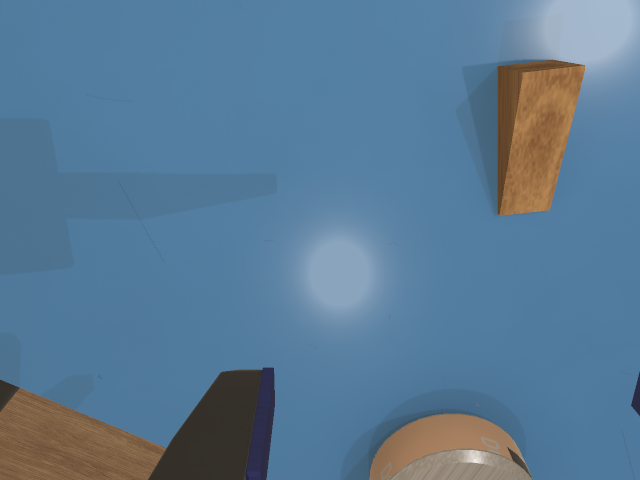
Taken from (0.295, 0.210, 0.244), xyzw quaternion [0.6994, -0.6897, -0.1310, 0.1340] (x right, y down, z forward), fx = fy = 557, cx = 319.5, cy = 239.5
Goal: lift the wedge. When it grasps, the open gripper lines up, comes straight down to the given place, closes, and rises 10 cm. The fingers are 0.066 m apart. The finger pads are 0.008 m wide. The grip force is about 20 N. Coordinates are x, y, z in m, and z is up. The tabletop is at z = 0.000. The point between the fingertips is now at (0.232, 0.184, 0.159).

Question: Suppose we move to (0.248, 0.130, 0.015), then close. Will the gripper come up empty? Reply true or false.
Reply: false

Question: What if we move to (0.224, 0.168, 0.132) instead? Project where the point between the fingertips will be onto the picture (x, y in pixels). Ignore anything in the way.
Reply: (494, 347)

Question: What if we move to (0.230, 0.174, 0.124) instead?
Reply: (460, 306)

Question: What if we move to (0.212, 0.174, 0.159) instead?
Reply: (492, 472)

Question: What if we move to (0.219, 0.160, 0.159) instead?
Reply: (573, 446)
